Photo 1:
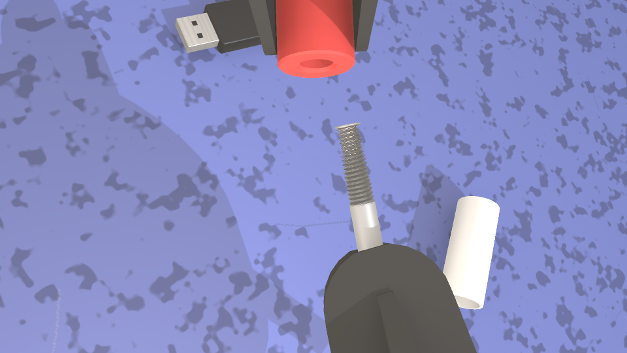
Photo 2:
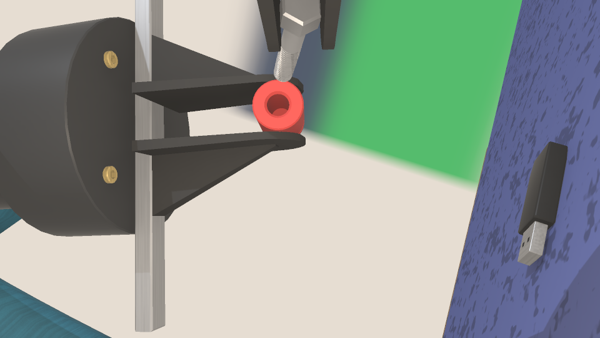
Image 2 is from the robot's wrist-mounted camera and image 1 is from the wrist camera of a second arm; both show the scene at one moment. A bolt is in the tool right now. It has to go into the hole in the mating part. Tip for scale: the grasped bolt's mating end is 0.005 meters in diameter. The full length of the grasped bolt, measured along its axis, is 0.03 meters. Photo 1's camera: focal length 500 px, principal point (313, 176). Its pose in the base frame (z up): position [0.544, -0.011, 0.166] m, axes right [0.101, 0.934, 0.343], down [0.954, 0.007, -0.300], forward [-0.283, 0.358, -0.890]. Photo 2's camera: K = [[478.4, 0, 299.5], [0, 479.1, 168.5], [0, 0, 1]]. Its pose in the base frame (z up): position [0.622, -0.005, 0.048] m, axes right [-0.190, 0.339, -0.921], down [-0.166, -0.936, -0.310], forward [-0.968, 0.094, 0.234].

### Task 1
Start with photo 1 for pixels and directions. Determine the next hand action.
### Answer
Swing the bolt's rear end 8 degrees to the left and 11 degrees nearer to the camera, pivoting on its tip. Move the bolt 5 mm to the left and 2 mm nearer to the camera. Then guide it straight in.
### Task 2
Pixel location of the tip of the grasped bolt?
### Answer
(347, 124)
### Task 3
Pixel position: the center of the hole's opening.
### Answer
(316, 66)
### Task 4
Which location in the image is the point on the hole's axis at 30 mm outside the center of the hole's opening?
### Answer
(322, 230)
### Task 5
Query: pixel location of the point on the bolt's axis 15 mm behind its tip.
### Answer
(362, 203)
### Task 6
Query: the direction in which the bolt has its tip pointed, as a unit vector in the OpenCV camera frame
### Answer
[-0.19, -0.98, -0.07]
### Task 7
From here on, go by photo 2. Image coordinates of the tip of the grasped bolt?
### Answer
(282, 73)
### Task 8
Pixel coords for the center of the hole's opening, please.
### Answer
(277, 104)
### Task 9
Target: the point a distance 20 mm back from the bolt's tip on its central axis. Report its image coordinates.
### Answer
(294, 31)
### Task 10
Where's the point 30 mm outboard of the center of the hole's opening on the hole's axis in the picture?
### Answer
(269, 70)
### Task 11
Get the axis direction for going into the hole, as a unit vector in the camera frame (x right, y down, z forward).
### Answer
[0.02, 0.11, 0.99]
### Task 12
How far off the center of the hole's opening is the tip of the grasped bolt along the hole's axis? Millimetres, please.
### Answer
11 mm
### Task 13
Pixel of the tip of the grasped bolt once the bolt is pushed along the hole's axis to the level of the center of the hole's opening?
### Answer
(284, 85)
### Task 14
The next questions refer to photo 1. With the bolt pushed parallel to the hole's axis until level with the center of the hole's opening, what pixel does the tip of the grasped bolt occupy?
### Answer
(344, 68)
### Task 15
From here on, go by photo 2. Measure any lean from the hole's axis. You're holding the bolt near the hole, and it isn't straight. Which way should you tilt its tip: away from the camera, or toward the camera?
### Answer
away
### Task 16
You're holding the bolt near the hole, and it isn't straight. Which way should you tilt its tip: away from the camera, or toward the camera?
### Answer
away
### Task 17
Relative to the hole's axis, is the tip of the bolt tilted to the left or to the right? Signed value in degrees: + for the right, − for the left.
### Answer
-12
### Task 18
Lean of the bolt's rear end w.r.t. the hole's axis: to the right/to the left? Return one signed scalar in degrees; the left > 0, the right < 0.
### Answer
-12
